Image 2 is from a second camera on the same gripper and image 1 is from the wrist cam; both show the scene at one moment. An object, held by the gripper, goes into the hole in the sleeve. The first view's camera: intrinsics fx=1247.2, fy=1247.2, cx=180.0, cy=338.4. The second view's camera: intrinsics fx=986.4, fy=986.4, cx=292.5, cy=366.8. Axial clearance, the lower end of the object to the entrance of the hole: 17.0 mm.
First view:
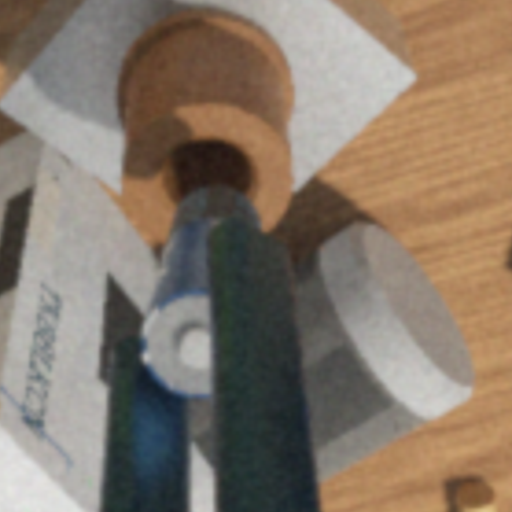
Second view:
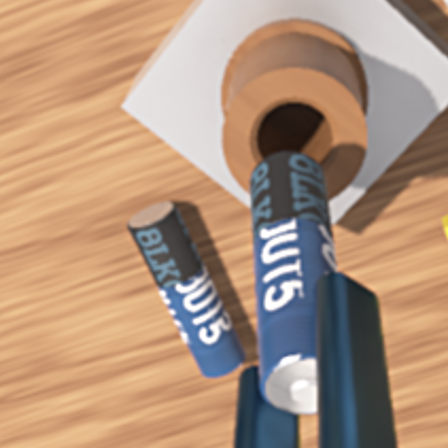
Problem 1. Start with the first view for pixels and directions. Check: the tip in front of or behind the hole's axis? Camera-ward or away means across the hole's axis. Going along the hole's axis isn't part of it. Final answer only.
In front
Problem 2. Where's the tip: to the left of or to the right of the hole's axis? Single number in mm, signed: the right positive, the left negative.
1.4
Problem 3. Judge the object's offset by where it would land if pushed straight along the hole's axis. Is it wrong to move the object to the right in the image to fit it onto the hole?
Yes
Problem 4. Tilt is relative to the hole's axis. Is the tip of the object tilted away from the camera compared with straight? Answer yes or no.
yes
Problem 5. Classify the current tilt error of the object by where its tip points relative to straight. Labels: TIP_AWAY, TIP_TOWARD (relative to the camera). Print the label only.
TIP_AWAY
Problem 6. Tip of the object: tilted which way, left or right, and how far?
3° to the right
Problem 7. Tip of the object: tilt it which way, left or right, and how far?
3° to the left
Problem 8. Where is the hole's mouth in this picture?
(207, 181)
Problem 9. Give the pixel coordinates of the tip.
(216, 229)
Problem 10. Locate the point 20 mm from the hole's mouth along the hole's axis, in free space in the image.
(208, 249)
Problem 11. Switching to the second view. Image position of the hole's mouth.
(294, 141)
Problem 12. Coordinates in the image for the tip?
(287, 181)
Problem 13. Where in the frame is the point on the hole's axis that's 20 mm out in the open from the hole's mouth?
(294, 178)
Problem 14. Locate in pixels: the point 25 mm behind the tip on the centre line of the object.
(296, 274)
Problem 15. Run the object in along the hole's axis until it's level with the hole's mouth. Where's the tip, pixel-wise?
(288, 150)
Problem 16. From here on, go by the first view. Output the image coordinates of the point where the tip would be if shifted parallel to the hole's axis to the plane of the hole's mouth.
(214, 172)
